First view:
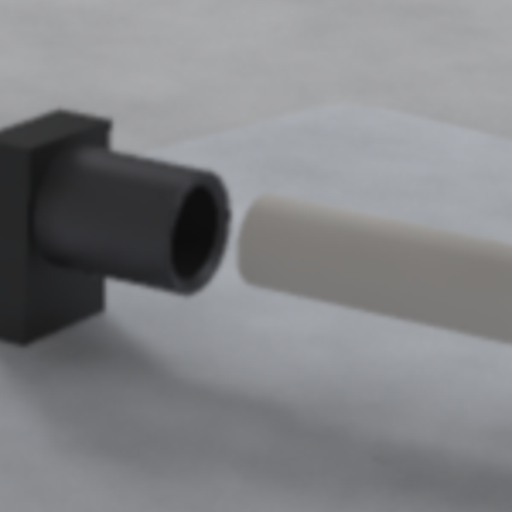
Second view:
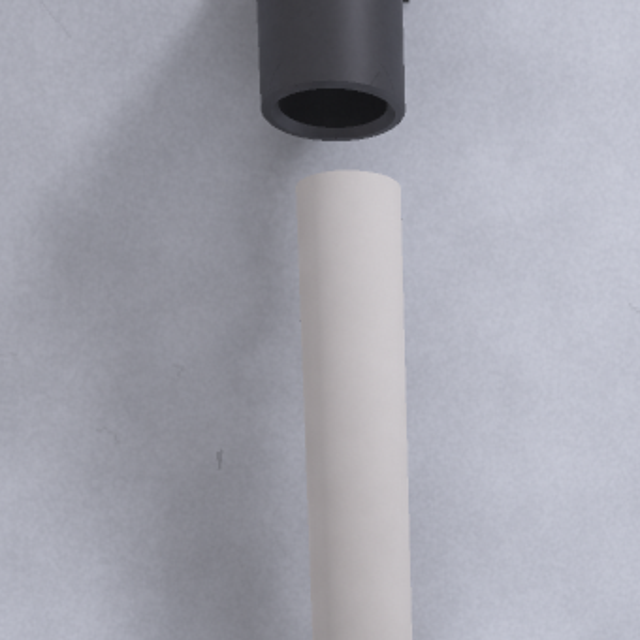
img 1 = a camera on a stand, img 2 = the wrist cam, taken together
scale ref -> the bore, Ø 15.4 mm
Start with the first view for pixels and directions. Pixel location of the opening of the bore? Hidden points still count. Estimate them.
[199, 234]
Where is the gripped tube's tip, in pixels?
[260, 239]
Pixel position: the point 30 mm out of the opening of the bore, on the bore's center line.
[364, 270]
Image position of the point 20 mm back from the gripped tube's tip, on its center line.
[371, 263]
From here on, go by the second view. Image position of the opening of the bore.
[333, 114]
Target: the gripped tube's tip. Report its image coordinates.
[348, 188]
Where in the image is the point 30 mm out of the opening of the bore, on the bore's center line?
[340, 332]
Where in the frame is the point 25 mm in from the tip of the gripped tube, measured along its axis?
[353, 368]
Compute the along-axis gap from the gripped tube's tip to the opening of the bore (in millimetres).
10.2
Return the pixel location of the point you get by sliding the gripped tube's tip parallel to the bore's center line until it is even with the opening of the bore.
[345, 113]
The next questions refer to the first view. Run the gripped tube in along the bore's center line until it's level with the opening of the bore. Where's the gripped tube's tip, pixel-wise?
[205, 227]
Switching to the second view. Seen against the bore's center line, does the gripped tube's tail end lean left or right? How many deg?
0 deg
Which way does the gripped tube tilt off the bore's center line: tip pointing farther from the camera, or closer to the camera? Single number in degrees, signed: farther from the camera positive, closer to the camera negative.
0
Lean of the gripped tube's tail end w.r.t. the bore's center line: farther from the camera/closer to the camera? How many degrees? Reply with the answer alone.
0 deg
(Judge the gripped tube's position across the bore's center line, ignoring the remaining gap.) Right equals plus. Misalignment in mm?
1.8 mm
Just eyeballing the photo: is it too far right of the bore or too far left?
It's too far right.
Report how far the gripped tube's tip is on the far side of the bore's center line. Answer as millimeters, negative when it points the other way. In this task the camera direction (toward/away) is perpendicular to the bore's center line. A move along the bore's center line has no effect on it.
-0.7
